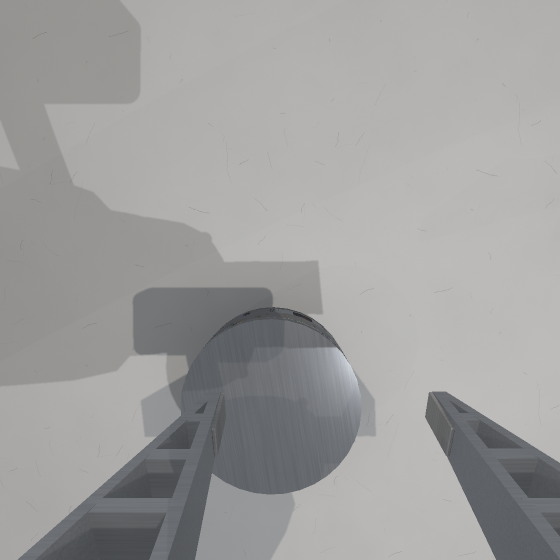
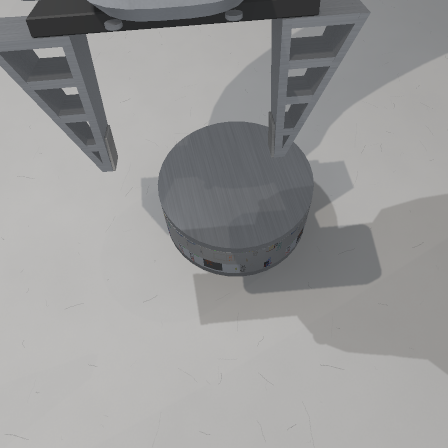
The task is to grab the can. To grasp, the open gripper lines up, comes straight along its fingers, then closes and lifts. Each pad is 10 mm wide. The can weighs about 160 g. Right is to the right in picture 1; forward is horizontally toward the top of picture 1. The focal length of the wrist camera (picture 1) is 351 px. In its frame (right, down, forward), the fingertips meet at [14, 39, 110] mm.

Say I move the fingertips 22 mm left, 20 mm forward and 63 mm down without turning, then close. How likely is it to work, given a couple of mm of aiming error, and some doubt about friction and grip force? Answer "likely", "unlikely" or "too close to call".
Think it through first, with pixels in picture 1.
Open fingertips: [200, 310] and [329, 309]
Their height above the table: 24 mm
Way in: clear.
The fingers overlap it by 12 mm from their tips.
They meet a corner or a slope.
That's too steep for friction to hold.
Answer: unlikely

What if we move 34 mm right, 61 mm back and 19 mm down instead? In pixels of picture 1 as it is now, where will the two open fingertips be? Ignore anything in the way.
[324, 539] and [490, 539]

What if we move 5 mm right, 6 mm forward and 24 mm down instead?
[248, 362] and [414, 361]

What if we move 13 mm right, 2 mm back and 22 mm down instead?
[269, 383] and [437, 383]

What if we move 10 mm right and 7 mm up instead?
[254, 413] and [469, 413]
